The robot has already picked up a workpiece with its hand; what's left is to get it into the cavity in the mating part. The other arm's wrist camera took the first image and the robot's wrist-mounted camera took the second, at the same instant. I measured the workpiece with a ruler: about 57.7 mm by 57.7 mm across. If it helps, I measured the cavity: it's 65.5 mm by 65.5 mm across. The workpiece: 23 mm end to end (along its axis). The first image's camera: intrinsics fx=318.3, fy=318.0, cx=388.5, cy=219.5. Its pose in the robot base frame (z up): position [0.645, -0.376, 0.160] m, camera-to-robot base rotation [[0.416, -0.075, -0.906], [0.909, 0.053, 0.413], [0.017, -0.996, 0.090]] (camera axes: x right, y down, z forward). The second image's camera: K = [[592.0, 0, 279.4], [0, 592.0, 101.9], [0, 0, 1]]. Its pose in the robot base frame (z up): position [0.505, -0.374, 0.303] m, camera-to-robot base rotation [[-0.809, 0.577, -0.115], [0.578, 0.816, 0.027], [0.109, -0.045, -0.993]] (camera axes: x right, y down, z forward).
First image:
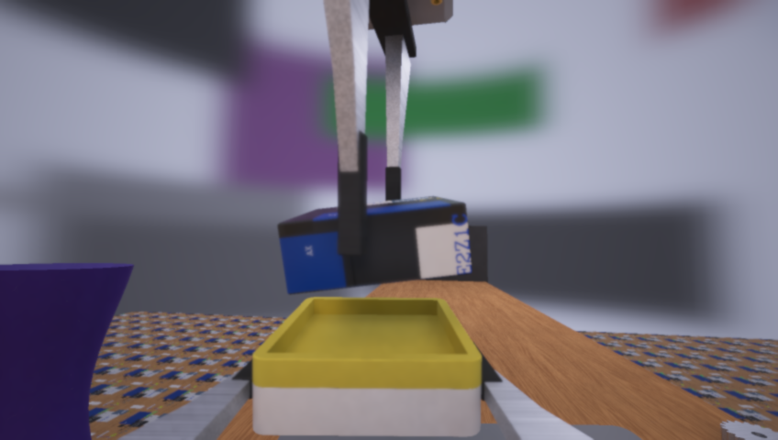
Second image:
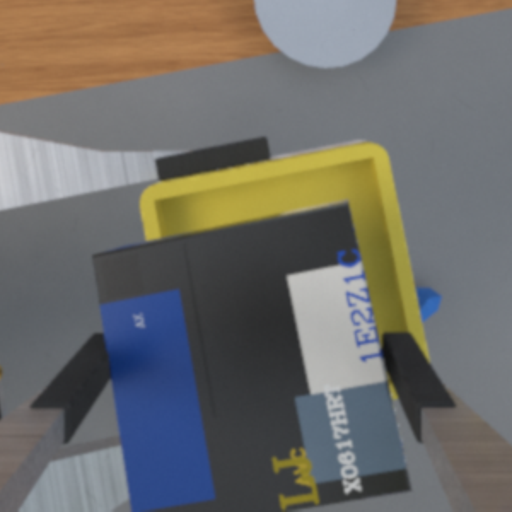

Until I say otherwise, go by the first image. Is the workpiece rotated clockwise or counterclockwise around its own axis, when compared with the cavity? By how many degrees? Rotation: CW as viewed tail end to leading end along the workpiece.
counterclockwise, 1°
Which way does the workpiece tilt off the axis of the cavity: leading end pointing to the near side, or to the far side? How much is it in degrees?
far side, 5°
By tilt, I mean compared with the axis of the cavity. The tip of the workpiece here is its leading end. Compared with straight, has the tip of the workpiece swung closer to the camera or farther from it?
farther
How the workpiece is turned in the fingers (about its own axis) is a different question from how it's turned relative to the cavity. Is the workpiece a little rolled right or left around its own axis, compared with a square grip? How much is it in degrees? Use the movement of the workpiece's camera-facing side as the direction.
right, 12°
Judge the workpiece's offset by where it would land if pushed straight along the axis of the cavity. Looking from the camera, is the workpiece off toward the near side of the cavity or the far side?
Near side
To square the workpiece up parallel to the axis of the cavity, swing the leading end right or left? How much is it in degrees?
left, 7°
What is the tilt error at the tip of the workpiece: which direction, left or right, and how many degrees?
Right, 7°
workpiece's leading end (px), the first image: (380, 262)
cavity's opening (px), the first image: (372, 320)
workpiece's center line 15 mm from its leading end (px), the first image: (376, 225)
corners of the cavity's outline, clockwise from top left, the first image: (313, 298), (437, 300), (468, 354), (266, 352)
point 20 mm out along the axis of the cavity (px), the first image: (372, 273)
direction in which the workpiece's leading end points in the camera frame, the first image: [0.11, 0.99, 0.11]
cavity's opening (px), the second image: (285, 289)
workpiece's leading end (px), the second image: (259, 338)
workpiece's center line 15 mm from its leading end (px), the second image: (248, 356)
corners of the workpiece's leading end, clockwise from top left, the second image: (128, 244), (348, 199), (402, 442), (167, 482)
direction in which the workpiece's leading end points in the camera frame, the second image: [0.11, 0.13, 0.98]
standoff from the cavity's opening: 25.9 mm
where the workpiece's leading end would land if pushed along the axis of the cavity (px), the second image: (262, 306)
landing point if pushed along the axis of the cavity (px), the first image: (379, 326)
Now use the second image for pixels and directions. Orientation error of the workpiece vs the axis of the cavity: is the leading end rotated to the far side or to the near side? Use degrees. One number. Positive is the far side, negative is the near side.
5
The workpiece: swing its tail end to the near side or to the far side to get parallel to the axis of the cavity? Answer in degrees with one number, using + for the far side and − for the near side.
5
